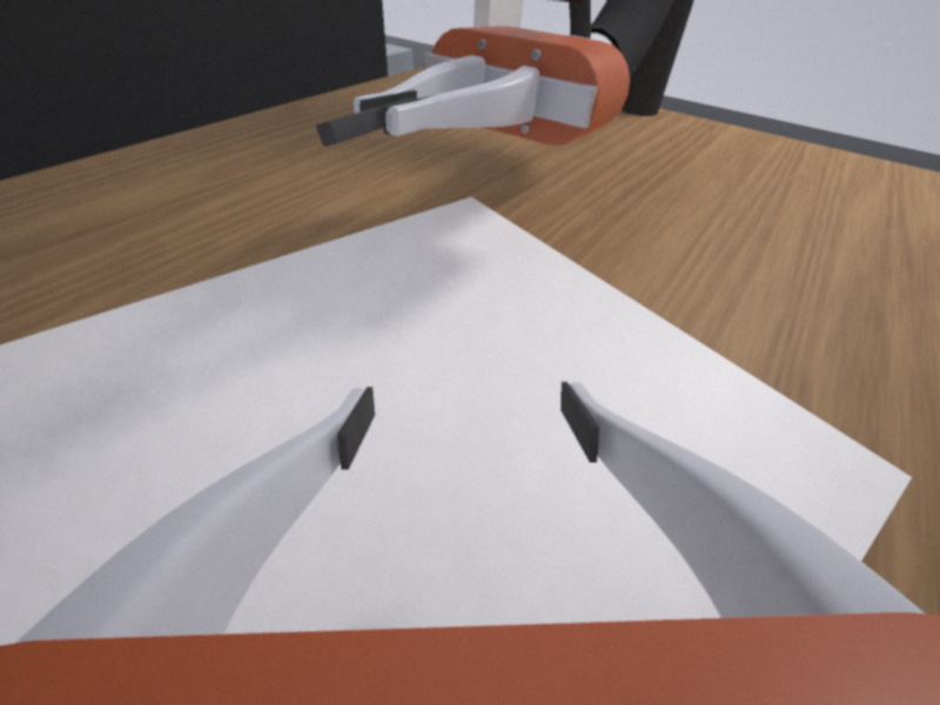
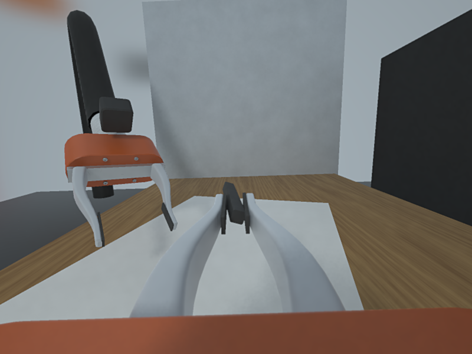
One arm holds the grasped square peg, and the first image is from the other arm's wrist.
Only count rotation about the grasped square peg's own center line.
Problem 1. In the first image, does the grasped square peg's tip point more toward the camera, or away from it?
Toward
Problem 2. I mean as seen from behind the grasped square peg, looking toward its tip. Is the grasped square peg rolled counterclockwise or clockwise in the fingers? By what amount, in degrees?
20° clockwise
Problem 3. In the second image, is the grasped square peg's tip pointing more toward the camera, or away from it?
Away
